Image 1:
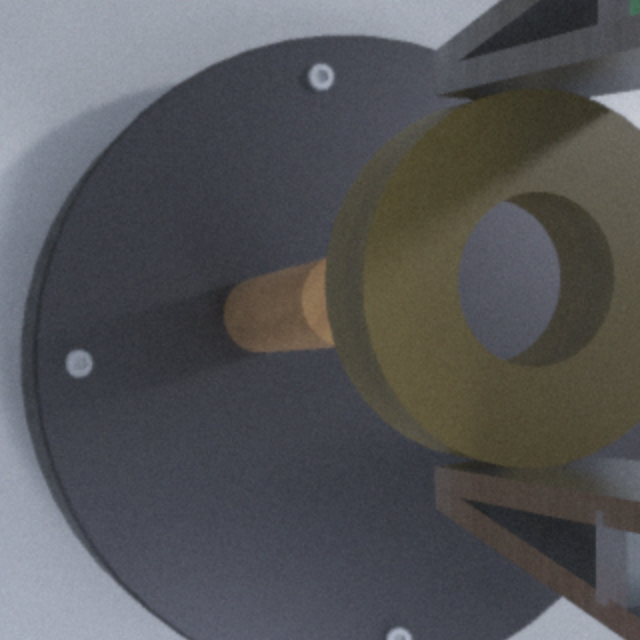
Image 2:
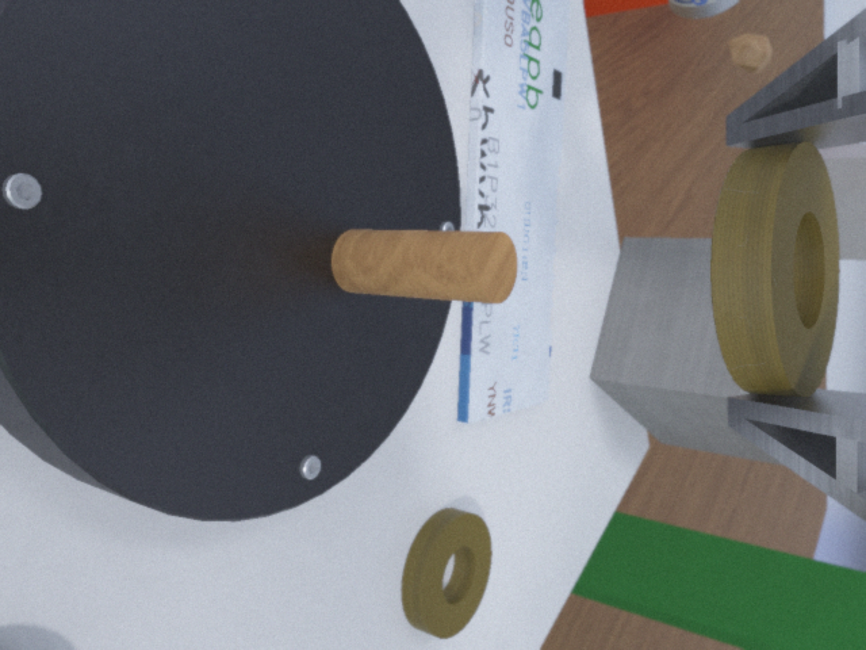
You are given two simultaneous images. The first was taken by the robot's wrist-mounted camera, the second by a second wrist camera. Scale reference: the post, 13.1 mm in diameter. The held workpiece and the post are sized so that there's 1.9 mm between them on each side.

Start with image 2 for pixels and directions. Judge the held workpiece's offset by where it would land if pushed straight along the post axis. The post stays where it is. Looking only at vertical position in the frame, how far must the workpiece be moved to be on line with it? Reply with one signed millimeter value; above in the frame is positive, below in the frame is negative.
-1.1 mm
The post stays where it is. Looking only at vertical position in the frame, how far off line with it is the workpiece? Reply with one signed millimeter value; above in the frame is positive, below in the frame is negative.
+1.1 mm
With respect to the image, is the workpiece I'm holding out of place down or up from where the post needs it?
up
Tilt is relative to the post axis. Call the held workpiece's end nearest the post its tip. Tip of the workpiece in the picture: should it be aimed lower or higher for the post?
higher
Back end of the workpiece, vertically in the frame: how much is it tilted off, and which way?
4°, up
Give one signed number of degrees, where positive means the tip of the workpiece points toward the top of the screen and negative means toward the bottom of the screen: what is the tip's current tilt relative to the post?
-4
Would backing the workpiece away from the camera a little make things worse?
Yes
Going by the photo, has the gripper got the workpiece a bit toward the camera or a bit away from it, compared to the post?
A bit away from the camera, 3.6 mm.
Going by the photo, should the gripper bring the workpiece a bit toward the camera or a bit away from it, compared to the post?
A bit toward the camera, 3.6 mm.
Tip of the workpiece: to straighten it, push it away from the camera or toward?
Toward
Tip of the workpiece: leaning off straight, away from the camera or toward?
Away
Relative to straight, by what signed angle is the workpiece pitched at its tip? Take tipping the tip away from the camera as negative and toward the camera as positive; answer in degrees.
-4°
